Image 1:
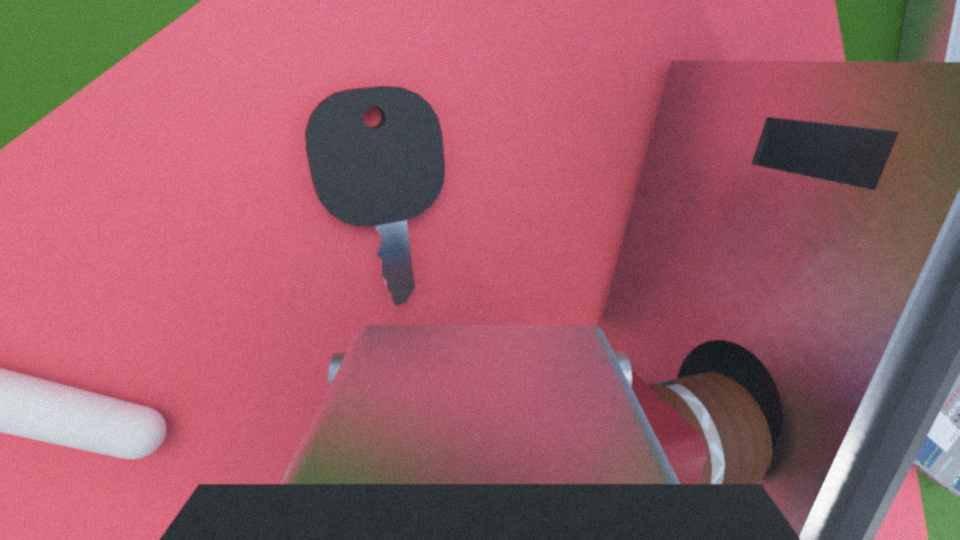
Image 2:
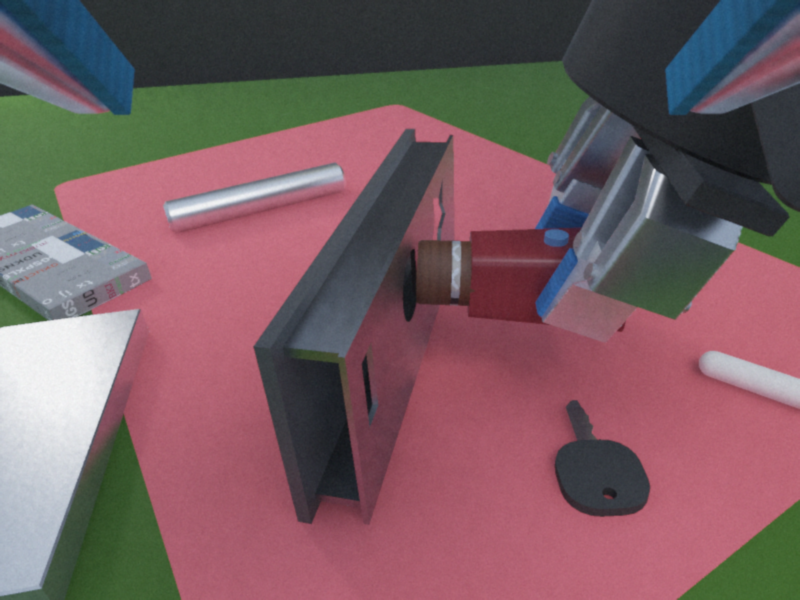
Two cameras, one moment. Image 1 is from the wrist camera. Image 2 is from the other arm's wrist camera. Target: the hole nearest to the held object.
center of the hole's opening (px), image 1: (723, 402)
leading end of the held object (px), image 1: (726, 426)
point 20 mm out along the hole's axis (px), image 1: (644, 411)
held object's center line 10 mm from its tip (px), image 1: (683, 438)
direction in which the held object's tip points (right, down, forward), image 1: [0.94, -0.11, 0.32]
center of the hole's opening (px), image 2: (411, 285)
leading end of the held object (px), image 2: (417, 272)
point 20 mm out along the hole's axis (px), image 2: (472, 290)
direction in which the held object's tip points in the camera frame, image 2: [-1.00, -0.03, 0.06]
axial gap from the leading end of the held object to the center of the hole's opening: 2 mm
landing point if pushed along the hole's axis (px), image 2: (413, 271)
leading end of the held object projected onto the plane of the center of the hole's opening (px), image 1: (732, 426)
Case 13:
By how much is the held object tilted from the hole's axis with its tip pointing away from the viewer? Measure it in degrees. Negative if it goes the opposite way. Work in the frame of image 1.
-9
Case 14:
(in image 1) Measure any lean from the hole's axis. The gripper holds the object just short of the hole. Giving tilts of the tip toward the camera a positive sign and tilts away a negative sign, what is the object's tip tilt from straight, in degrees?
+9°
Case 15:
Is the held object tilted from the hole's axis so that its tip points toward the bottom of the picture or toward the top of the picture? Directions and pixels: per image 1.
up
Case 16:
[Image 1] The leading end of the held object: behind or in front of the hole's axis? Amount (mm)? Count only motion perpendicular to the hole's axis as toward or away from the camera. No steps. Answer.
1 mm in front
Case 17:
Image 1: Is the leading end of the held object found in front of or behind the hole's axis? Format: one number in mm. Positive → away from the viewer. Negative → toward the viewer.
-1
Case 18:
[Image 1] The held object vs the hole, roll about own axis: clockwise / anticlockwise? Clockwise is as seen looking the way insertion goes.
clockwise
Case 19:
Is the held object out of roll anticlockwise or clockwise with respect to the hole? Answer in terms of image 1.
clockwise
